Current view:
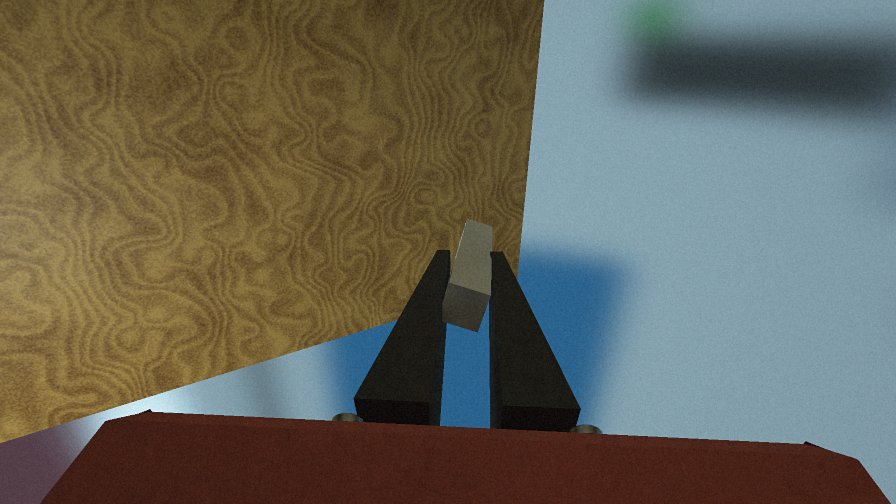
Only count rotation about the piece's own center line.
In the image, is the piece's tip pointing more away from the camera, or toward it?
Away

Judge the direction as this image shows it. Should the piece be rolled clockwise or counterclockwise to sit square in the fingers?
Counterclockwise

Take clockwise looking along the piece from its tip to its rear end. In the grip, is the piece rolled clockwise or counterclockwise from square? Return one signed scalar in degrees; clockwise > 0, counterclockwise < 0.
-16

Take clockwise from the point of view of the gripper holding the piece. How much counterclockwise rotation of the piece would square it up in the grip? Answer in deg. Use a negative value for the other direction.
+16

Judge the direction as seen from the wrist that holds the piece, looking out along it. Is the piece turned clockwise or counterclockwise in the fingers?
Clockwise
